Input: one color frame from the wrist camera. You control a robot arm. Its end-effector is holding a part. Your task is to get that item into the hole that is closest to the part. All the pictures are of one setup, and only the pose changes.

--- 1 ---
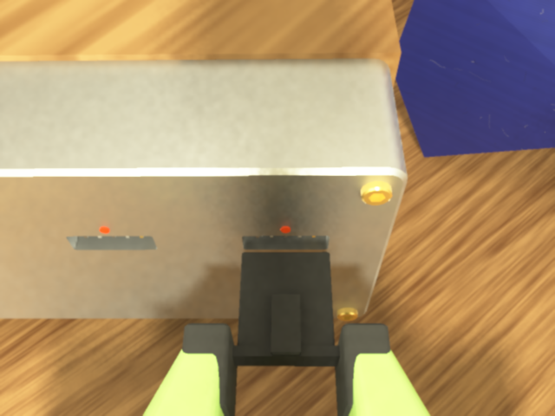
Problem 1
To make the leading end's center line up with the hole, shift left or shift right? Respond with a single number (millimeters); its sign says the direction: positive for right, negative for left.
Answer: 0
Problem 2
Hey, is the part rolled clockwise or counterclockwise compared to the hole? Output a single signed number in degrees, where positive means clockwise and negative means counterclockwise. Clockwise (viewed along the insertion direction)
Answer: 0
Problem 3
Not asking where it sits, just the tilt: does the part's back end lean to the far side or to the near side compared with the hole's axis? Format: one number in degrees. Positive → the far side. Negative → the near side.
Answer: 0
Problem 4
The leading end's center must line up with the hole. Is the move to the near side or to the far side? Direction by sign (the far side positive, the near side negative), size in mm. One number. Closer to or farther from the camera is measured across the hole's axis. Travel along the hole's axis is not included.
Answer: 0
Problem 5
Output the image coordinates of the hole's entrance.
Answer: (285, 242)

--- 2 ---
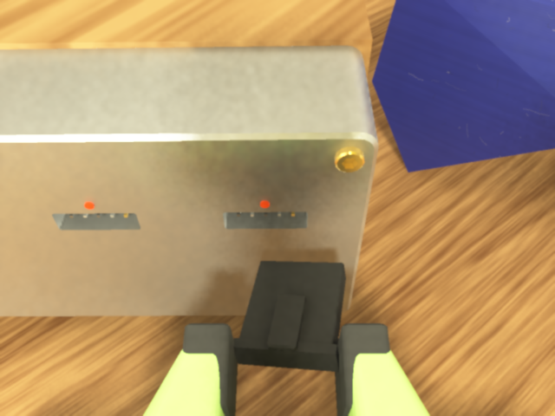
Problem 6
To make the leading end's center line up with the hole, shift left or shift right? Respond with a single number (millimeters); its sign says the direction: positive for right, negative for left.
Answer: -8
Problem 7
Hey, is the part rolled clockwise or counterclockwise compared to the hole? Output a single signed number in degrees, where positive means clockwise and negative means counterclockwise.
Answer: -10
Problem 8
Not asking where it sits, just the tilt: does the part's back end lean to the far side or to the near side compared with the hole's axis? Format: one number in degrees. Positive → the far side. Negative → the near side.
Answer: -6
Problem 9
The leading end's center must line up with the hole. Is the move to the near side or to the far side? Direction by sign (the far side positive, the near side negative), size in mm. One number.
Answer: -5
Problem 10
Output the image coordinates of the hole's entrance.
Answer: (265, 220)

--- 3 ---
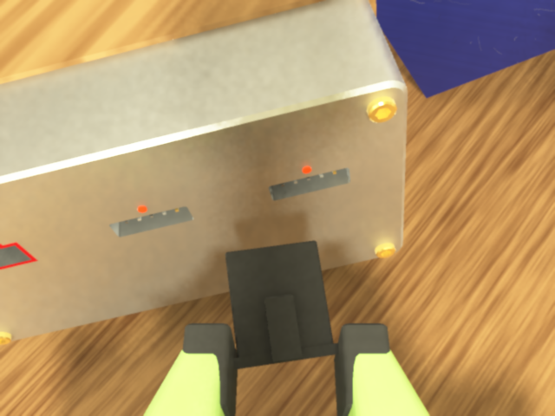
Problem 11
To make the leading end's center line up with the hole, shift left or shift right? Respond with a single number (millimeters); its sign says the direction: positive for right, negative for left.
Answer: 11
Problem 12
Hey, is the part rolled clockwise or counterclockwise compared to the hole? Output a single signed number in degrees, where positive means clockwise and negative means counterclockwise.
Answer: 9
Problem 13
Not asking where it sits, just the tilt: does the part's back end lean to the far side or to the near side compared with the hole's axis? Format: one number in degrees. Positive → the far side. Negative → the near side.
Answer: 19
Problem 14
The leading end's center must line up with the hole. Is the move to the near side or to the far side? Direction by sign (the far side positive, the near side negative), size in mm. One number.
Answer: 5
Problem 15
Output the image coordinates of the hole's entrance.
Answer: (310, 184)

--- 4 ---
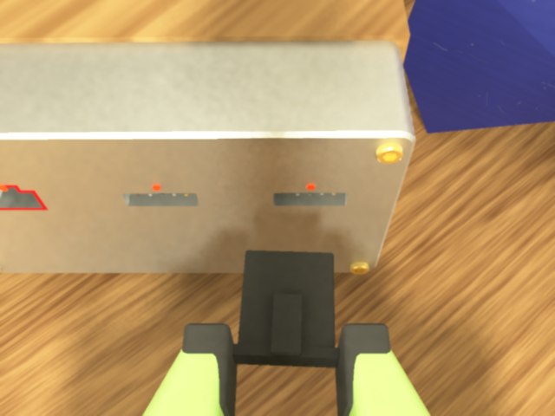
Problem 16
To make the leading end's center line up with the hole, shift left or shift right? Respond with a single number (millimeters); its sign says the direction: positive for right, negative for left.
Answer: 5
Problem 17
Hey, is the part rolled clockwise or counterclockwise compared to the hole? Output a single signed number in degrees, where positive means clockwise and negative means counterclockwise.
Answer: 0
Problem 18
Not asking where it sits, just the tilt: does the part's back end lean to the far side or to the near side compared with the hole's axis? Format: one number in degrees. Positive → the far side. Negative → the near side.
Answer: 0
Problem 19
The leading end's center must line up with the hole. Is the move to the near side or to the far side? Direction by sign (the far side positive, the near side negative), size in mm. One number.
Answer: 11
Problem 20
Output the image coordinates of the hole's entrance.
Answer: (309, 199)

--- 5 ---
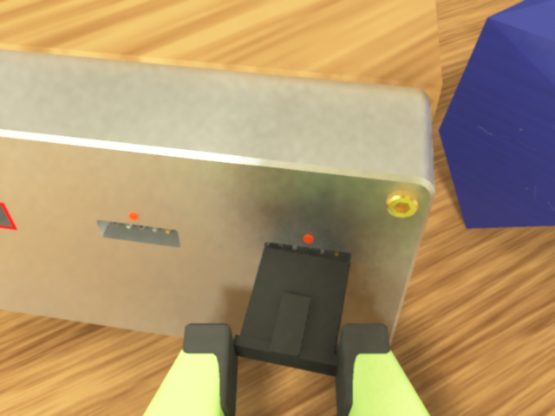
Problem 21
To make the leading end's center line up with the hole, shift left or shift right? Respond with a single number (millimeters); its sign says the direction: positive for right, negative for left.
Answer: 0
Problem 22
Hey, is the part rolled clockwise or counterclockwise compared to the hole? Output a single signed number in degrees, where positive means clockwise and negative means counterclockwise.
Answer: 0
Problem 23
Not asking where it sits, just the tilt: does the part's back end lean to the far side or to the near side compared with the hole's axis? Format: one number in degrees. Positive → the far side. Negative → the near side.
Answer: 10
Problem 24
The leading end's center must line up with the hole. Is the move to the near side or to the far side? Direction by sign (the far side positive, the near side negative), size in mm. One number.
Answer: 0
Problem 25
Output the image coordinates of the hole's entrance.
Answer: (307, 256)

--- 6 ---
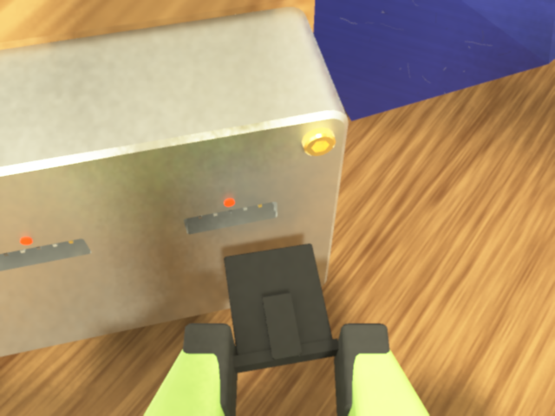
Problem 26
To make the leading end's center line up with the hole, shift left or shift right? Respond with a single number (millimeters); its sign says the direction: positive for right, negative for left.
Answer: -5
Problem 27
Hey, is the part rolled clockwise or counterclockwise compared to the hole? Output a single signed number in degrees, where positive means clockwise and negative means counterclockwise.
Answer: 0
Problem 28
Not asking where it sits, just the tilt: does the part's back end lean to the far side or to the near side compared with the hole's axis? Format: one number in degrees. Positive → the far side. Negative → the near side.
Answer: 7
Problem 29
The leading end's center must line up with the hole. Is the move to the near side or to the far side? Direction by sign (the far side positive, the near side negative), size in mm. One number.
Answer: -9
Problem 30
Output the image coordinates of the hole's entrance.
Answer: (231, 218)
